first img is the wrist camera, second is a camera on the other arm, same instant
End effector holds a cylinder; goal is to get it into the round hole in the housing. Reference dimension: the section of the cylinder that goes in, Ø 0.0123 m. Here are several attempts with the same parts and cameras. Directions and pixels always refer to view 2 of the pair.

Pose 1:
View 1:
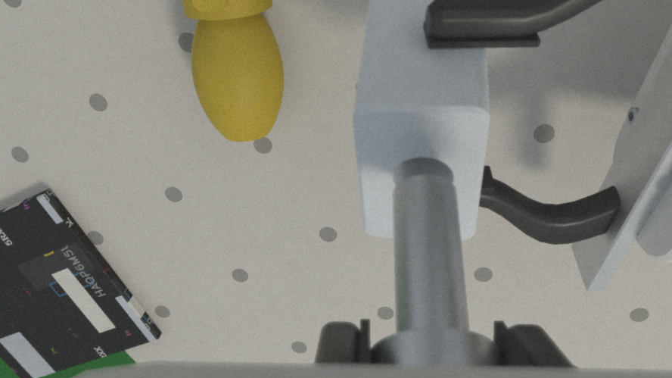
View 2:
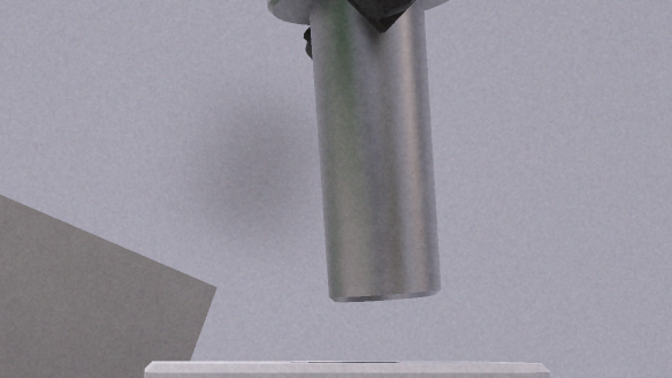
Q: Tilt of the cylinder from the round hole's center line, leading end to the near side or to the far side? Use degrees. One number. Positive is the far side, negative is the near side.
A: 6

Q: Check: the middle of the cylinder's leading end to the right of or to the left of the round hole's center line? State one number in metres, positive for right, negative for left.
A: 0.0042

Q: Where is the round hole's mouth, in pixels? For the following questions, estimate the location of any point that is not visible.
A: [346, 362]

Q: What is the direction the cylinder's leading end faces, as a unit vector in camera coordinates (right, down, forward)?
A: [0.08, 0.99, 0.06]

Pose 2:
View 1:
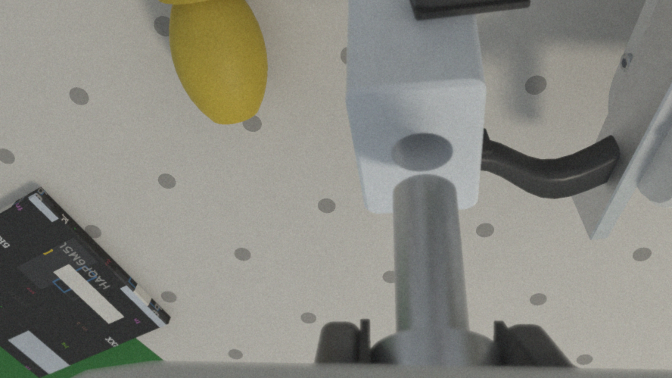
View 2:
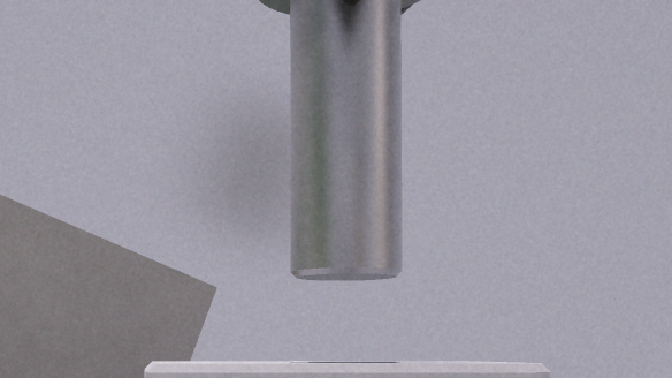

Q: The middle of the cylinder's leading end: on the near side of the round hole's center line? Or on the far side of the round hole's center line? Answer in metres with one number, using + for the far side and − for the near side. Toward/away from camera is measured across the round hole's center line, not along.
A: 0.0000

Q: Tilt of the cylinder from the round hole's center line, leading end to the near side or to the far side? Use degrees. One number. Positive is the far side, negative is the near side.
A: 0

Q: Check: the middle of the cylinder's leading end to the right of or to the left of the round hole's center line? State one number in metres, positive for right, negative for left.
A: 0.0000

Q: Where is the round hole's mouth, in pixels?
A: [346, 362]

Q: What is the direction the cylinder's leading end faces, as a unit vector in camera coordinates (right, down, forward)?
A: [0.00, 1.00, -0.02]

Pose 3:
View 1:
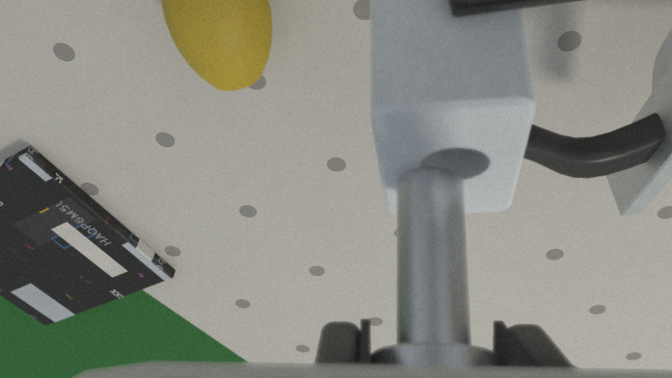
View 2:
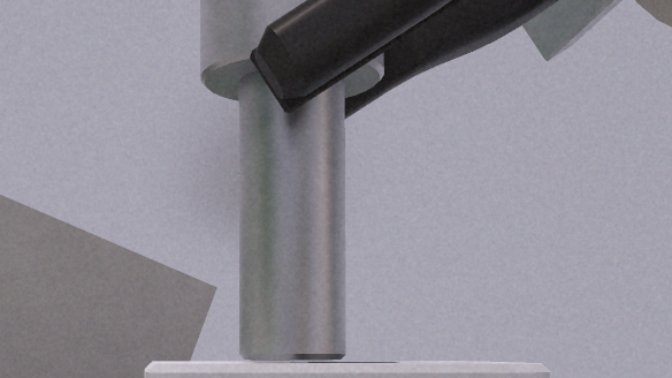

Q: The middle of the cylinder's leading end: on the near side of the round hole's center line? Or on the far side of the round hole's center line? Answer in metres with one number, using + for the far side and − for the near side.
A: 0.0034

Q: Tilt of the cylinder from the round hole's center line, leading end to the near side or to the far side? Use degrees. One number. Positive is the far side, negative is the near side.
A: -1

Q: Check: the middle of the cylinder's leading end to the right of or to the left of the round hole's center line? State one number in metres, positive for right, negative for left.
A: -0.0061

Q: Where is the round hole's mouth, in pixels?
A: [346, 362]

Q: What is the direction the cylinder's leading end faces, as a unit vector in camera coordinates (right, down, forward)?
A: [0.00, 1.00, -0.04]

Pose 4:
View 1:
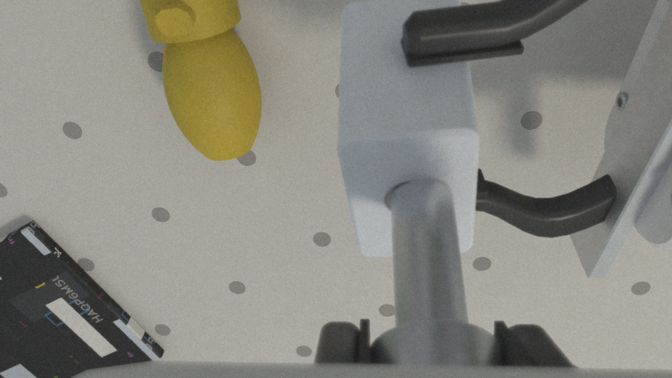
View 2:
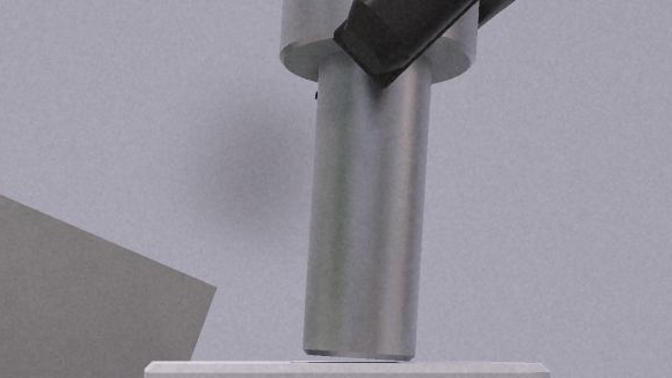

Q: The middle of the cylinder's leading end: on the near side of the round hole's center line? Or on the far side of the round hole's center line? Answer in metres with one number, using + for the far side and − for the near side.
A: -0.0010

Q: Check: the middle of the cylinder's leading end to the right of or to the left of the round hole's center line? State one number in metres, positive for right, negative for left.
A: 0.0013

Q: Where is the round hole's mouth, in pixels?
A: [346, 362]

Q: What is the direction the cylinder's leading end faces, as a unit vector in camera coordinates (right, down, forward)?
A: [-0.06, 1.00, -0.01]

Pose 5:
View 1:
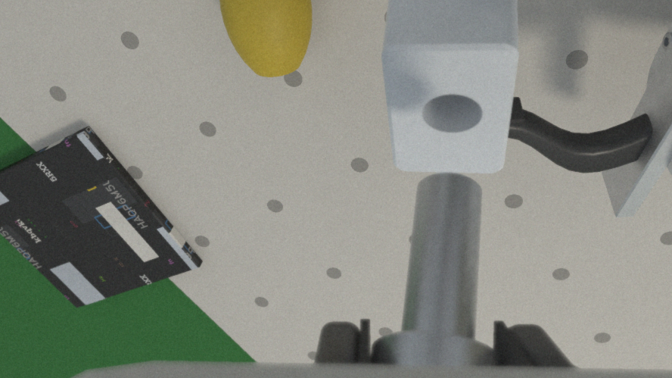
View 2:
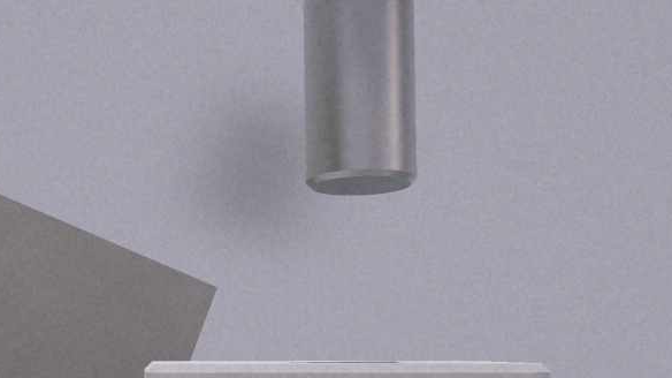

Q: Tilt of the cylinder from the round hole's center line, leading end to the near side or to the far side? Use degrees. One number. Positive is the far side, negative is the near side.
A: -2

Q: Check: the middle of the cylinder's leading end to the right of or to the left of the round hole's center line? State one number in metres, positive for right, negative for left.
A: 0.0016

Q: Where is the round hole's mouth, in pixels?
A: [346, 362]

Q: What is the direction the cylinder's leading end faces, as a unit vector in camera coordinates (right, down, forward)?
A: [0.01, 1.00, -0.05]

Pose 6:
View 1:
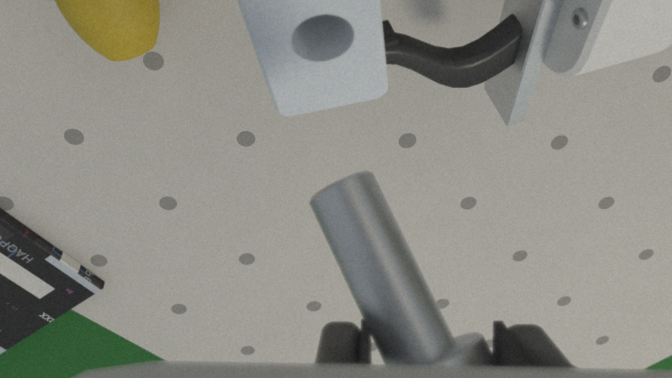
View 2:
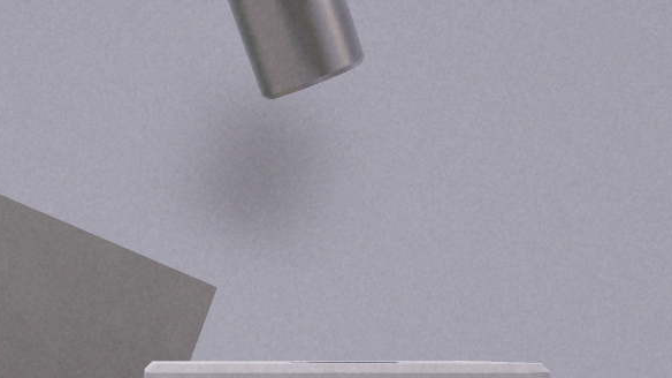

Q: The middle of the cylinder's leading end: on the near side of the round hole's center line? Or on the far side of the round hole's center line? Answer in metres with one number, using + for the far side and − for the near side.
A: 0.0013

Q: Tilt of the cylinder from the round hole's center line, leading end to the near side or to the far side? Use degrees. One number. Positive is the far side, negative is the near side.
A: 20

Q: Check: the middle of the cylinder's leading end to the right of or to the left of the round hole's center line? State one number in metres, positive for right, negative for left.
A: -0.0035

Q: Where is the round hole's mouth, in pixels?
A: [346, 362]

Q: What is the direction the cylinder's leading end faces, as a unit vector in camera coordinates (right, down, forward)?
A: [0.36, 0.90, 0.25]
